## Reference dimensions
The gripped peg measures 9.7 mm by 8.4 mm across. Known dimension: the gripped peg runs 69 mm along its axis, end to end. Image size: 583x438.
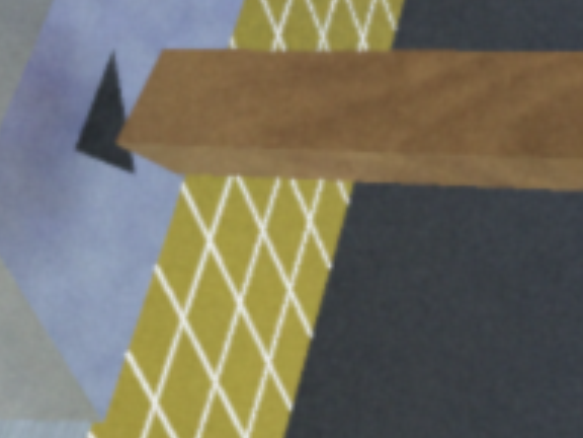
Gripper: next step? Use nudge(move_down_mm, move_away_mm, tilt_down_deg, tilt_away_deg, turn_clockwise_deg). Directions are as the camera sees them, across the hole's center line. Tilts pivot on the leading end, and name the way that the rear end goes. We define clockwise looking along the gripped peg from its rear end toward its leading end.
nudge(0.0, 0.0, -3, 3, -3)

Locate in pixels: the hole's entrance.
[108, 124]

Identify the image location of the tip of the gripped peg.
[152, 122]

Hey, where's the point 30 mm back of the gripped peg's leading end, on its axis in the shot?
[544, 132]

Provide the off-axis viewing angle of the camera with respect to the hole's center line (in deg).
63.0°

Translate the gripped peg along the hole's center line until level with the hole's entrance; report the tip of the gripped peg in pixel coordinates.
[108, 123]
